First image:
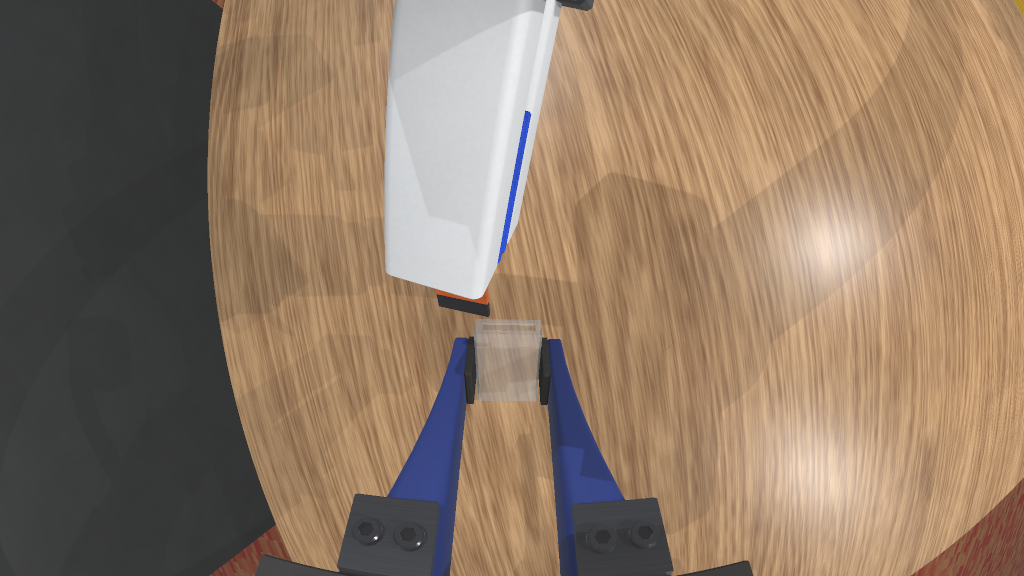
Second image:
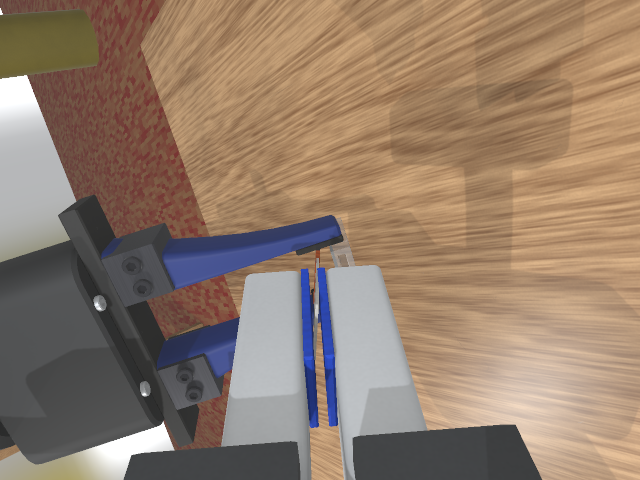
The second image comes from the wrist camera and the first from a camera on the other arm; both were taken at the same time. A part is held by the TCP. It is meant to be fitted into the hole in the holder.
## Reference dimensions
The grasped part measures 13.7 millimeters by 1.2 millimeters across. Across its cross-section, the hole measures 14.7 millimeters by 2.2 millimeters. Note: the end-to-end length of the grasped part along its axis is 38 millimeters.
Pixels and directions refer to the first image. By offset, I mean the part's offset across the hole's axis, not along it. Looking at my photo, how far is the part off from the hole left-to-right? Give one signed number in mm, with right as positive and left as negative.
-11.6 mm
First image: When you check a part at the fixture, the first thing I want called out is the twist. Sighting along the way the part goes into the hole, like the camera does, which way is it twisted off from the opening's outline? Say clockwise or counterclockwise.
clockwise
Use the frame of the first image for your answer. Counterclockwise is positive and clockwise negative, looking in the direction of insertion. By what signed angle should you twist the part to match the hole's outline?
+19°
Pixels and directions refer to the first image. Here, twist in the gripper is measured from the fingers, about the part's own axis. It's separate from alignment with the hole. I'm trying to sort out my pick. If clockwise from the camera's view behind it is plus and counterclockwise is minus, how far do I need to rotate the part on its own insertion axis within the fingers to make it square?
-6°
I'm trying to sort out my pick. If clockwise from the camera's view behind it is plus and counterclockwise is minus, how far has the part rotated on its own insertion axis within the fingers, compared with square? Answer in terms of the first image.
6°
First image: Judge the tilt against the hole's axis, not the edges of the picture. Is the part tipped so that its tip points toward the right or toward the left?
Its tip points toward the right.
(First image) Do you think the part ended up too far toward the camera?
Yes
